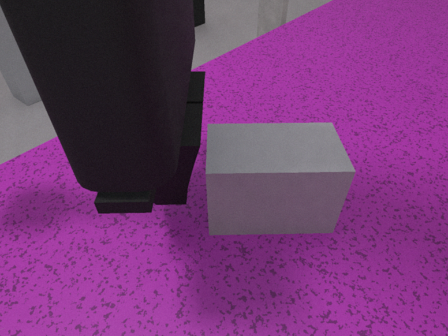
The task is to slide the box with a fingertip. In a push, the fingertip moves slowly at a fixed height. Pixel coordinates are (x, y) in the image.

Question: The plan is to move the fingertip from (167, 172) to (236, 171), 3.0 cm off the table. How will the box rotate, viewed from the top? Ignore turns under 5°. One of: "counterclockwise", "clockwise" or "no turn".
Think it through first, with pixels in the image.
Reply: In the image, it goes mostly right.
The center of mass is at (270, 178). Projected to the push's height, it's at (271, 171).
The push's line passes through the center of mass.
Pushing right, through the center of mass, slides it with almost no turn.
Answer: no turn
